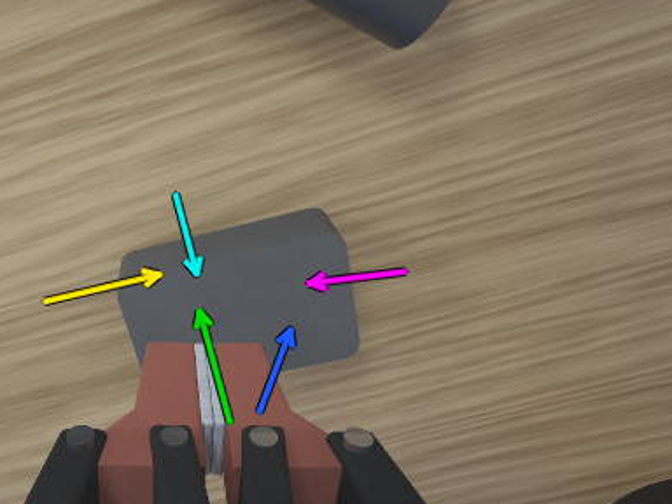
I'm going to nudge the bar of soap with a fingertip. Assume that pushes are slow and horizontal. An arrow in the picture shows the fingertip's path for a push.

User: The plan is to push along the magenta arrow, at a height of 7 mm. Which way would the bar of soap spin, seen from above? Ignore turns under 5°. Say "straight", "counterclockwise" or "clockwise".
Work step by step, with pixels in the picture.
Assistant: The push goes from (404, 271) to (309, 283).
In the picture, it goes mostly left.
The center of mass is at (236, 303). Projected to the push's height, it's at (234, 295).
The push's line passes through the center of mass.
Pushing left, through the center of mass, slides it with almost no turn.
Answer: straight
